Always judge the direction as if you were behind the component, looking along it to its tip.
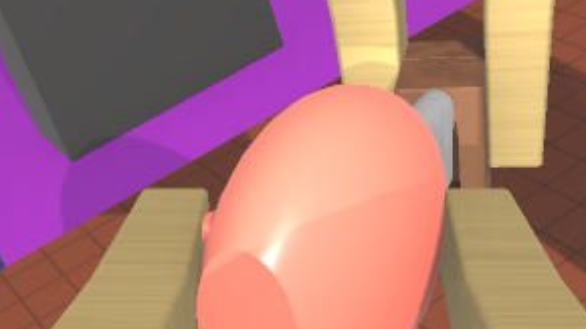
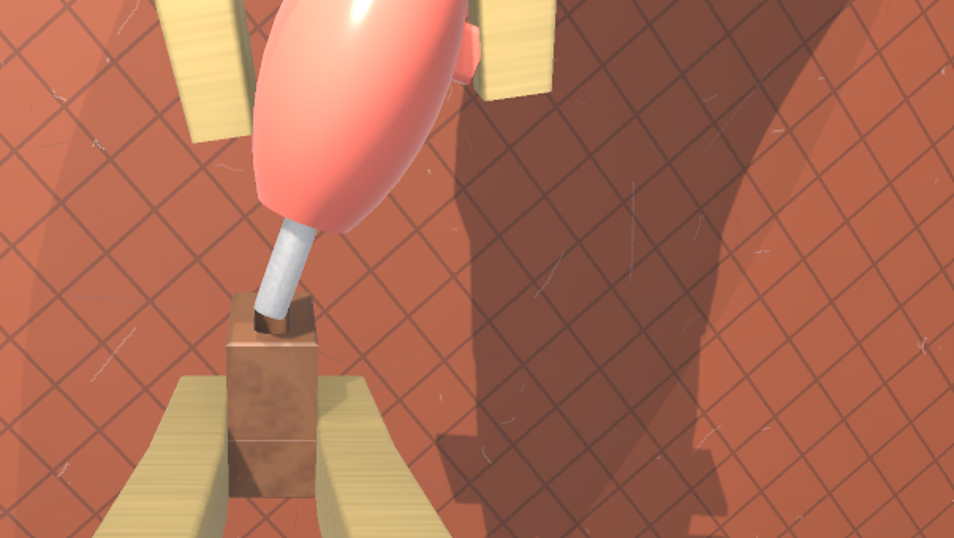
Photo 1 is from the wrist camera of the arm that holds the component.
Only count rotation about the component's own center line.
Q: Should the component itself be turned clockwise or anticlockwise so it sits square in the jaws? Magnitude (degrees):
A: clockwise, 3°
